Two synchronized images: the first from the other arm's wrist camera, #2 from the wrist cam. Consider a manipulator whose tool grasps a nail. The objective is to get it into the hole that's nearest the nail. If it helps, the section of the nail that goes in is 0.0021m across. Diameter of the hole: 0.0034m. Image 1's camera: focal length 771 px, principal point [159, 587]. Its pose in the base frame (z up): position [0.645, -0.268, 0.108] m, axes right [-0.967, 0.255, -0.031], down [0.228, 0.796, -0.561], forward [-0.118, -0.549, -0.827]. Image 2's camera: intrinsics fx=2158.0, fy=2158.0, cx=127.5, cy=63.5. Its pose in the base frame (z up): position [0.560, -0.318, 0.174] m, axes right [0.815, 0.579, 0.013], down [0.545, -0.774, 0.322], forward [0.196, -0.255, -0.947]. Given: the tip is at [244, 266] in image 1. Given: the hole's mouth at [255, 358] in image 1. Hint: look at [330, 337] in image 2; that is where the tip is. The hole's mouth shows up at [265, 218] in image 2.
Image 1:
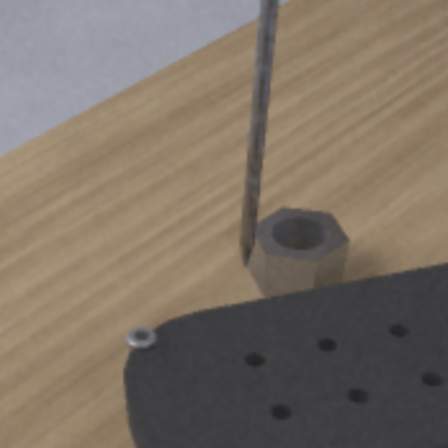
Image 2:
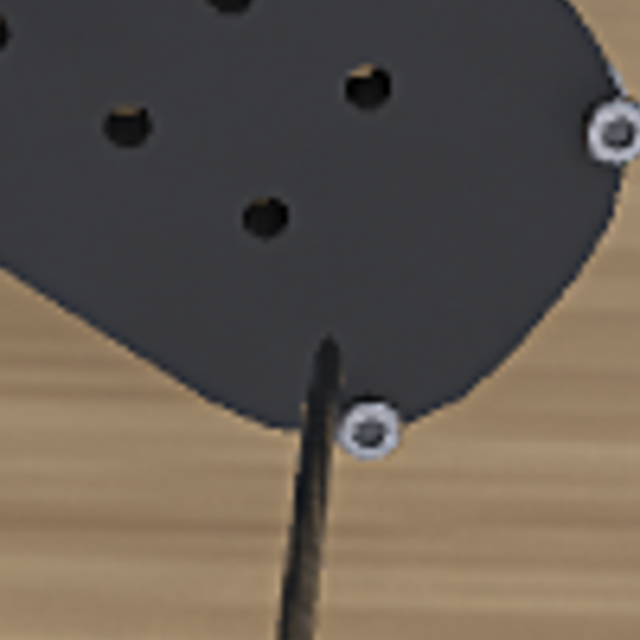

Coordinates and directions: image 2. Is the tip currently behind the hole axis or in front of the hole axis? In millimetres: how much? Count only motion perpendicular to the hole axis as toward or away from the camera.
2 mm behind
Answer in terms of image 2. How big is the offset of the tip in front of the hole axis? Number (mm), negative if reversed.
-2
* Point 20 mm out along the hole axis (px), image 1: [265, 246]
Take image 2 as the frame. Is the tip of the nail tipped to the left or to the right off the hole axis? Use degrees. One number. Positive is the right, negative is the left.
10
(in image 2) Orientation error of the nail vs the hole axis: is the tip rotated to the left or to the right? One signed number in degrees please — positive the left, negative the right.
-10
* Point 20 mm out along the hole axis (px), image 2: [287, 335]
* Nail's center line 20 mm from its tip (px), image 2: [310, 507]
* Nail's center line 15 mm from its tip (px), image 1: [255, 152]
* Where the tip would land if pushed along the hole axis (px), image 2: [306, 232]
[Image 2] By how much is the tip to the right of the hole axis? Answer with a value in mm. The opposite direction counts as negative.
3
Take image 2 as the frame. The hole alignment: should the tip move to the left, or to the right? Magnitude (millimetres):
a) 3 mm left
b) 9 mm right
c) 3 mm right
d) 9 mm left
a
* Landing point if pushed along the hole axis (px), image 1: [238, 365]
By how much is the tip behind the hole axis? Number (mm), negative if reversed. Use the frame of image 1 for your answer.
-2
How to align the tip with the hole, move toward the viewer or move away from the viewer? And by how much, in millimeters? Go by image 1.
2 mm away
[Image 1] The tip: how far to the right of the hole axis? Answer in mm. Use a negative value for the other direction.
-3
